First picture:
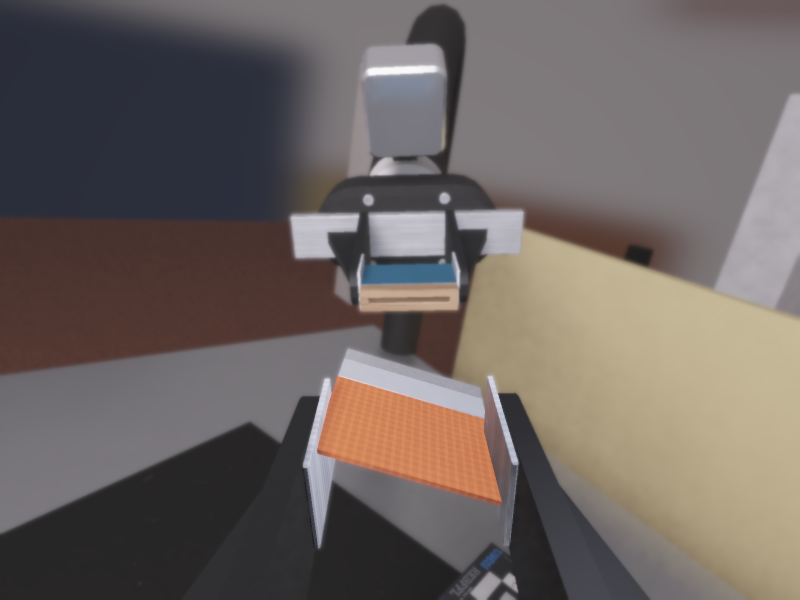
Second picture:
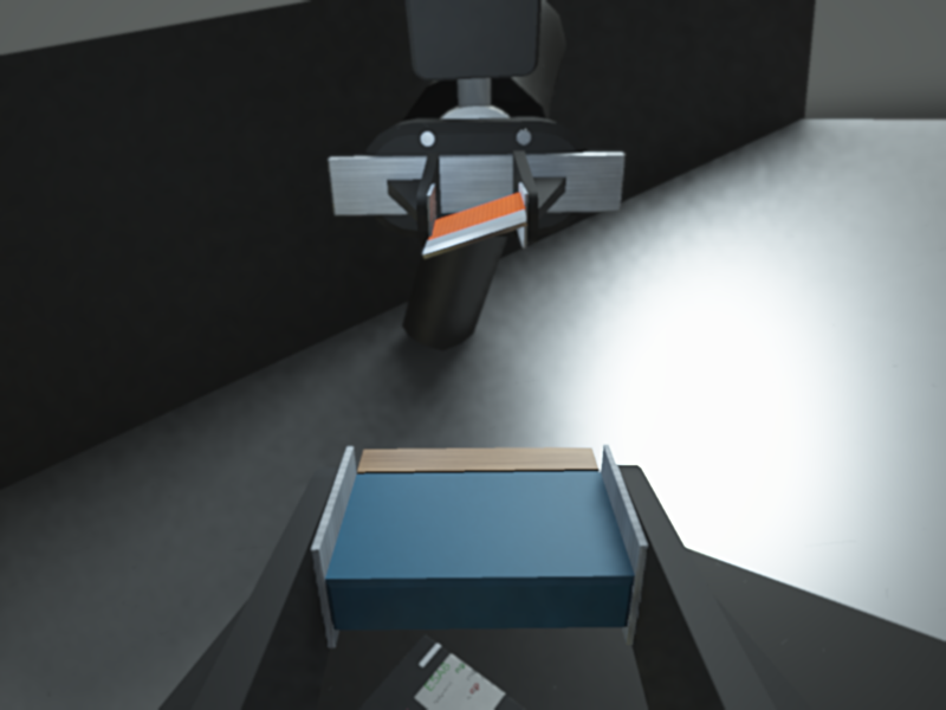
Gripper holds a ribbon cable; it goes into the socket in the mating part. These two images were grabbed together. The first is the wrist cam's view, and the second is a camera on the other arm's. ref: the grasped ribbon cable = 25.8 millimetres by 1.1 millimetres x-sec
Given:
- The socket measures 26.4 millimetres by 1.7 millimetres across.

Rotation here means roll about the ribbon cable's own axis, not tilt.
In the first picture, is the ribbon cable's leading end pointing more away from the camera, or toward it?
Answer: away
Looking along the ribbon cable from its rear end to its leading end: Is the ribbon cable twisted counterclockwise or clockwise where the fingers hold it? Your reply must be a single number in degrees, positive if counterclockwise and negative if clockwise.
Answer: -18
